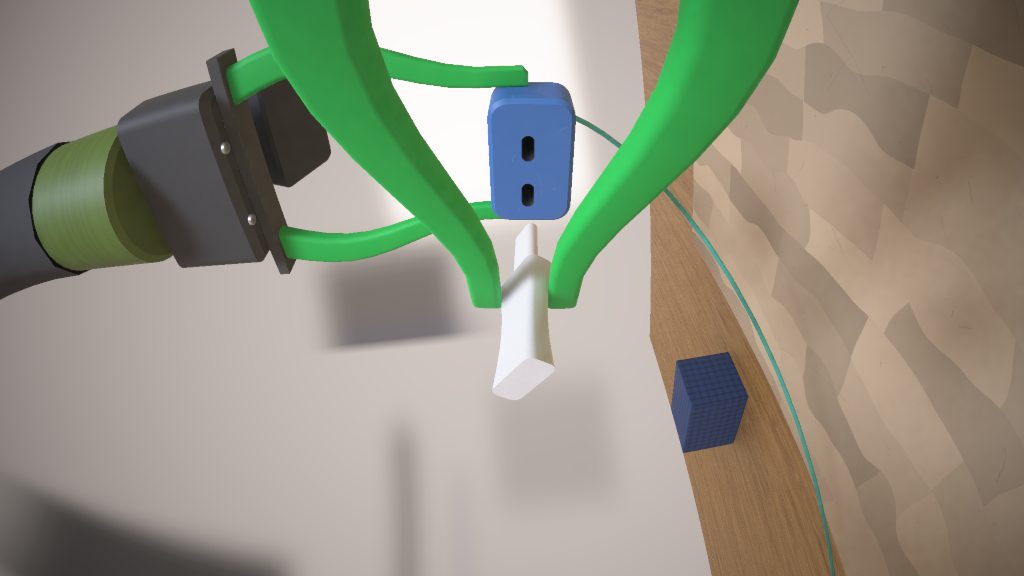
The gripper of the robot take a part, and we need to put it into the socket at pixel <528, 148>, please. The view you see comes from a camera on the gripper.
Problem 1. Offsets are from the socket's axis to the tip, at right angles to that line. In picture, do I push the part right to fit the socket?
Yes

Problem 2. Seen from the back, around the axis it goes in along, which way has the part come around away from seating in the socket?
Clockwise

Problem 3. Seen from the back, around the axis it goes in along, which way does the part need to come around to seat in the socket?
Counterclockwise

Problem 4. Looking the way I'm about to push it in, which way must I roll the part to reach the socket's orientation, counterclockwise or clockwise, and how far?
Counterclockwise, 31°.

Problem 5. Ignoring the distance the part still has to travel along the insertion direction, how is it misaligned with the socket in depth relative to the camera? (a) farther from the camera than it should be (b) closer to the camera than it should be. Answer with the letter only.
a

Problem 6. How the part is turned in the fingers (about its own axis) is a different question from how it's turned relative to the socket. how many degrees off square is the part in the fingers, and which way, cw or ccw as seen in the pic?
31° cw

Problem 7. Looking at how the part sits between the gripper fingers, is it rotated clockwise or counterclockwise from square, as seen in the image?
Clockwise

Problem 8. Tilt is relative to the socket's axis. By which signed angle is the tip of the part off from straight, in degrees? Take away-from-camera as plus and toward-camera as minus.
-2°

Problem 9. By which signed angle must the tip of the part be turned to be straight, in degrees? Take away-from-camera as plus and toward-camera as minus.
+2°

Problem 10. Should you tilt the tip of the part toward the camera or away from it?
away
